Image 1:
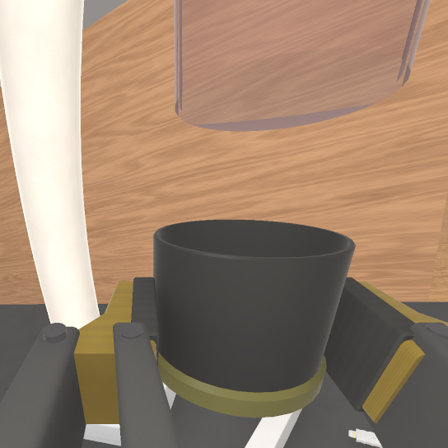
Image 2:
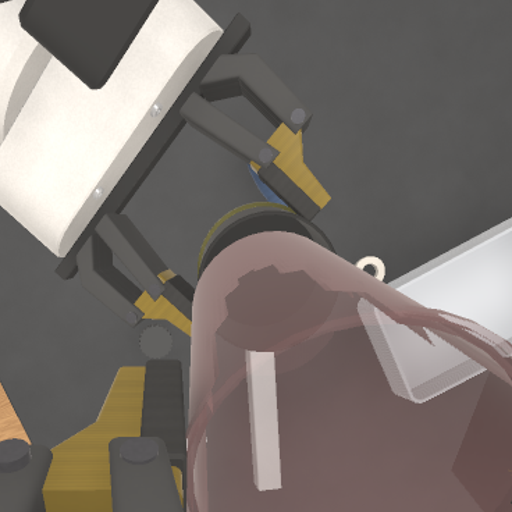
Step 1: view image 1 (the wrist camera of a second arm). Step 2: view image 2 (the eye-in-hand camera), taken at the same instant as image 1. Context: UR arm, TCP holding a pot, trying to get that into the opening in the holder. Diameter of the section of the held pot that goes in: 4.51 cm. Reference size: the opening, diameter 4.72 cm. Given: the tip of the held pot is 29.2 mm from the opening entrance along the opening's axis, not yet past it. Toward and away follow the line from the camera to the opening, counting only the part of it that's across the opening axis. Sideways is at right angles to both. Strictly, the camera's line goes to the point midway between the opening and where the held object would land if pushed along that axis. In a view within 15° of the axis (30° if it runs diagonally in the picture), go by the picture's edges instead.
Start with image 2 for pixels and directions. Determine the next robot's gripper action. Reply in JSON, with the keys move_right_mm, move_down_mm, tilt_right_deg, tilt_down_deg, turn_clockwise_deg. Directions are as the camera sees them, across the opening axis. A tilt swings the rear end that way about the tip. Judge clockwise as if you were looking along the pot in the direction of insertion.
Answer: {"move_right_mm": 2.5, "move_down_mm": -1.4, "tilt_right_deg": -5, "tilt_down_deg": -5, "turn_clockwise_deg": 0}
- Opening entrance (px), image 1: (244,233)
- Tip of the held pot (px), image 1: (275,103)
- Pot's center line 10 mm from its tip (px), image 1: (281,50)
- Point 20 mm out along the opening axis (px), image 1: (255,150)
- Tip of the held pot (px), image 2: (267,309)
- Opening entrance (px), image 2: (267,285)
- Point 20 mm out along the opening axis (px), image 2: (273,298)
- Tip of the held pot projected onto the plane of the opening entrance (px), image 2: (260,289)
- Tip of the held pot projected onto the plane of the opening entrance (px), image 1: (256,233)
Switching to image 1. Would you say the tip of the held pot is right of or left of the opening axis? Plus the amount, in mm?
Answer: 2.9 mm right
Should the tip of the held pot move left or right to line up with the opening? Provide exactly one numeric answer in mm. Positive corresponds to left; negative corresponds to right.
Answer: +2.9
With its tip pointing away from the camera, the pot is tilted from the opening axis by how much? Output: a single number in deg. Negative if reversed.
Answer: -7
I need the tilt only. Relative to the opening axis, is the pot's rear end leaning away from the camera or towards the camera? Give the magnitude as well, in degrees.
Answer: 7° away
